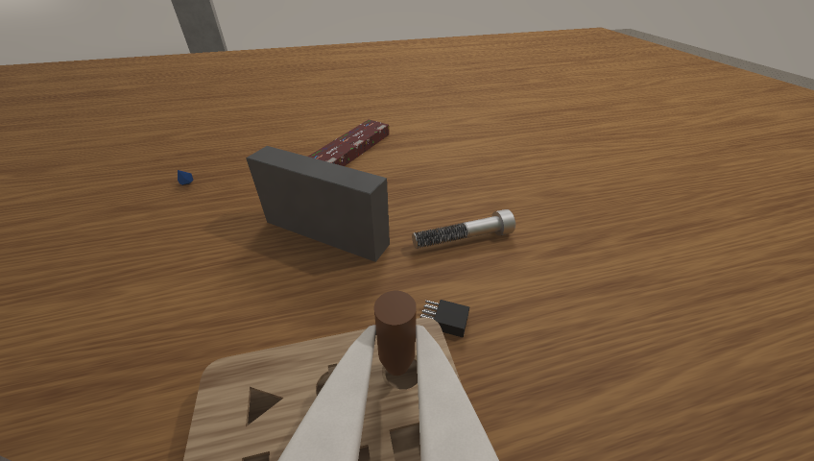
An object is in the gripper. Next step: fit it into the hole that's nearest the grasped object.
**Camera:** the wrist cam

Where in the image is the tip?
(397, 364)
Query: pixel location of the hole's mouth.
(403, 370)
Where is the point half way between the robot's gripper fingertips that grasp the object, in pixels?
(396, 327)
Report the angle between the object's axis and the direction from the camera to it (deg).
29
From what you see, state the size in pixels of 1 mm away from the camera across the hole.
1.5
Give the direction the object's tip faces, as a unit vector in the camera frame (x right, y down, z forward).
[0.00, 0.77, 0.64]
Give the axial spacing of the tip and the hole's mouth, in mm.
7.7
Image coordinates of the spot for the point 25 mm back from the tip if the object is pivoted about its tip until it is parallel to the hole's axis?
(396, 341)
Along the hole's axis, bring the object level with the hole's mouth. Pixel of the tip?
(397, 370)
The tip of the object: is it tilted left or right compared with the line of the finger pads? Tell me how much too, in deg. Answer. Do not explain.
0°
